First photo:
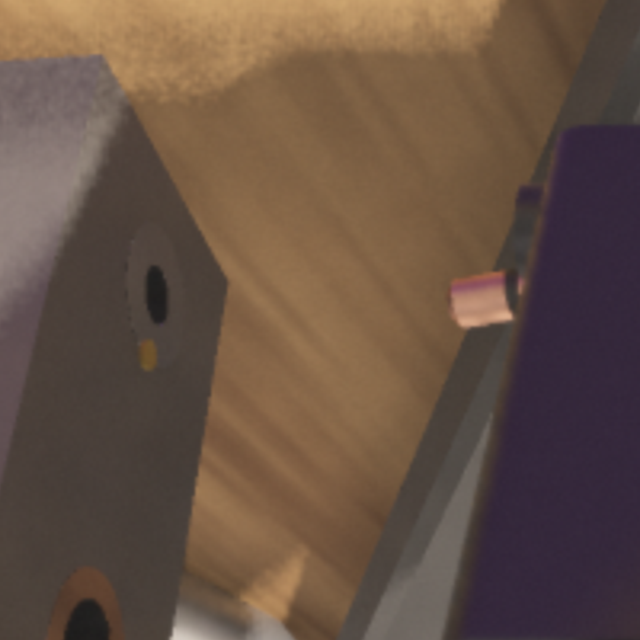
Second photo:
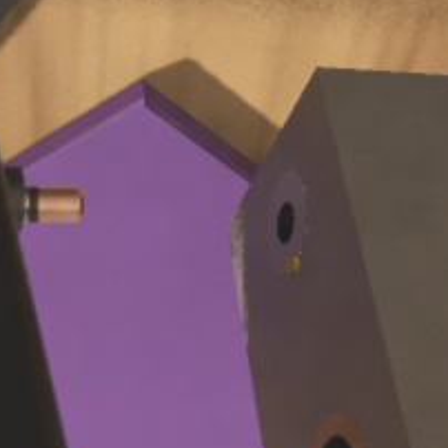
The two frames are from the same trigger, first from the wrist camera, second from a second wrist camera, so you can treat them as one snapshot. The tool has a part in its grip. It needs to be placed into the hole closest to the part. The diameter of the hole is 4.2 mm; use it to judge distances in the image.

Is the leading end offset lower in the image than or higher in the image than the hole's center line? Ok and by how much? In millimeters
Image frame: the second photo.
0.4 mm higher

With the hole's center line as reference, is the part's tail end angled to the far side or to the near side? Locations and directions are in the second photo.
far side

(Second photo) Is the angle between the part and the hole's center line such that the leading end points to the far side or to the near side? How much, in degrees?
7° to the near side

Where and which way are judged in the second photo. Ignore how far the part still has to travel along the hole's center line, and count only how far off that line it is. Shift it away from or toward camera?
Away
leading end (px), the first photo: (453, 304)
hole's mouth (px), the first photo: (156, 295)
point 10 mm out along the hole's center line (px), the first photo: (304, 285)
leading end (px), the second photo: (83, 204)
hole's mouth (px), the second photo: (286, 223)
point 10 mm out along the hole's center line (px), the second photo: (180, 215)
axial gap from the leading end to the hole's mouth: 19.8 mm
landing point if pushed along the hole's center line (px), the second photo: (296, 219)
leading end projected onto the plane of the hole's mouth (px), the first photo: (164, 324)
